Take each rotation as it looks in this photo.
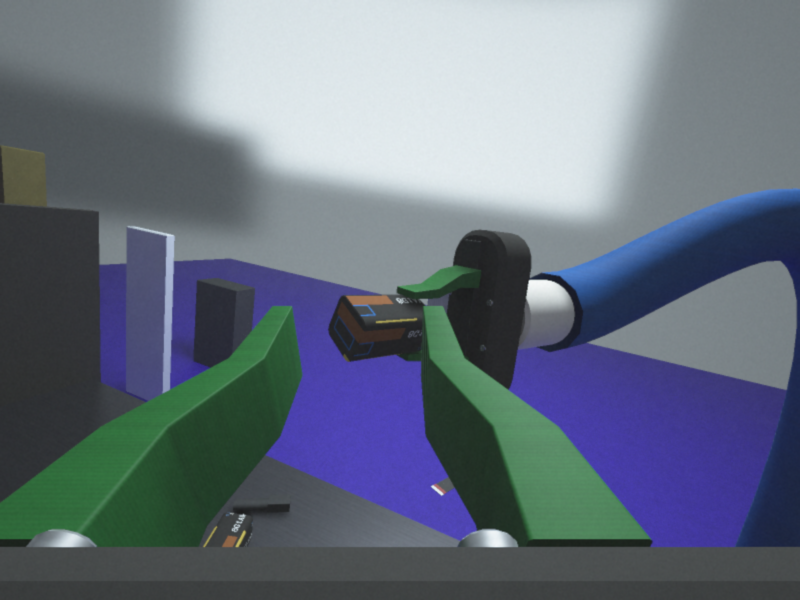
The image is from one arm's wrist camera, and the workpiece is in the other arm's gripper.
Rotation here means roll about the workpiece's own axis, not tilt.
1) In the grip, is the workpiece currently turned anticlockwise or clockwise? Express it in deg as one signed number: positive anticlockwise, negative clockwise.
-25
